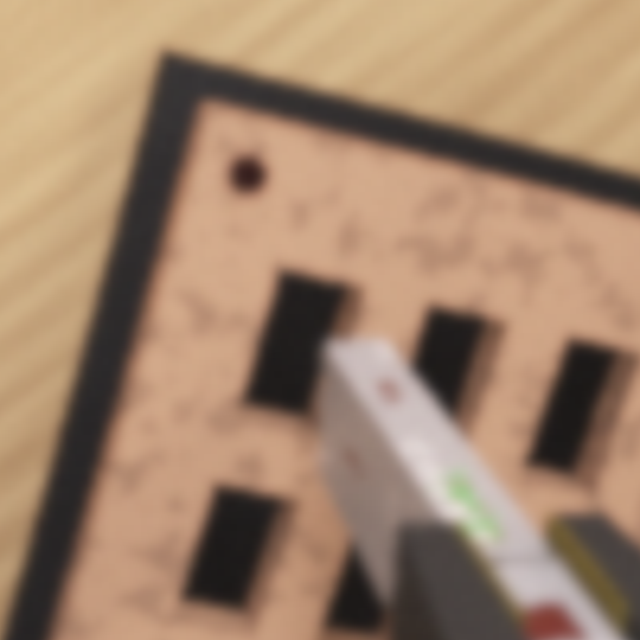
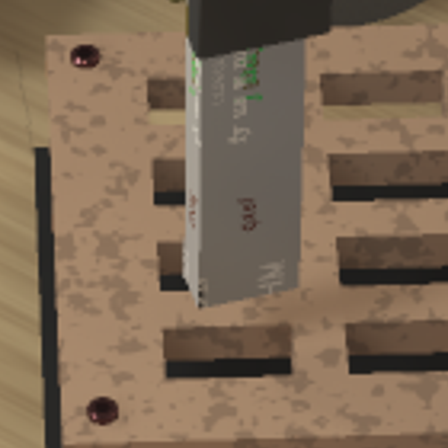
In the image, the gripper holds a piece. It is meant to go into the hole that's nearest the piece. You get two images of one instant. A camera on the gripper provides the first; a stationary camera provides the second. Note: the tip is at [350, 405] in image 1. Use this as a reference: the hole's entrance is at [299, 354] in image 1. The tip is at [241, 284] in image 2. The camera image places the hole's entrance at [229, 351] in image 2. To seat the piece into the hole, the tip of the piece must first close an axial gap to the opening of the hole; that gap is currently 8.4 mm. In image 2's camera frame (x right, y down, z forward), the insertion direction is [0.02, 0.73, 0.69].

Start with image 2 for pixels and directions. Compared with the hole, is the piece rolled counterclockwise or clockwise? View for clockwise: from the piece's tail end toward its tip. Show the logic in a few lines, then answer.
Across its tip, its midline runs from [191, 295] to [291, 274]
Matched to the hole, that would run from [189, 286] to [294, 283]
So it's rolled about 15° counterclockwise
So: counterclockwise

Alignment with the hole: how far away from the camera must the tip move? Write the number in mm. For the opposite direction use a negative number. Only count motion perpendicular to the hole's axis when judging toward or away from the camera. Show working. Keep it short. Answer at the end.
Image 2: tip at [241, 284], hole at [229, 351]
Image 1: tip at [350, 405], hole at [299, 354]
Let g be the gap along the axis, d the offset away from image 2's camera, and s the offset to the right in image 2
s ≈ 1.6 mm
In image 2 it looks 9.1 mm out along the axis: 0.71 g + 0.71 d = 9.1
In image 1 it looks 1.7 mm across the axis (right is positive): 0.64 d - 0.77 s = 1.7
Solving: g = 8.2 mm, d = 4.6 mm
So: -4.6
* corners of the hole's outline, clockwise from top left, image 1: [279, 266], [366, 286], [319, 440], [233, 421]
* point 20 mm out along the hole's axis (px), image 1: [339, 419]
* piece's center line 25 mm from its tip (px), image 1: [410, 499]
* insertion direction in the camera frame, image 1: [0.00, -0.22, 0.98]
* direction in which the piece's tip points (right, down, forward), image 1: [0.00, -0.22, 0.98]
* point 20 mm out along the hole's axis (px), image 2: [230, 245]
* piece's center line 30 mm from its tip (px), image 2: [244, 121]
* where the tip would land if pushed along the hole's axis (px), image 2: [241, 328]
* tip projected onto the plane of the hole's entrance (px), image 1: [333, 379]

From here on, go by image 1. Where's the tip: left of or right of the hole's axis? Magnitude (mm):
right, 3.9 mm

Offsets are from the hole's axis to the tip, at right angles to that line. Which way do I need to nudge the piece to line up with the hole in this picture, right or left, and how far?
Left, 3.9 mm
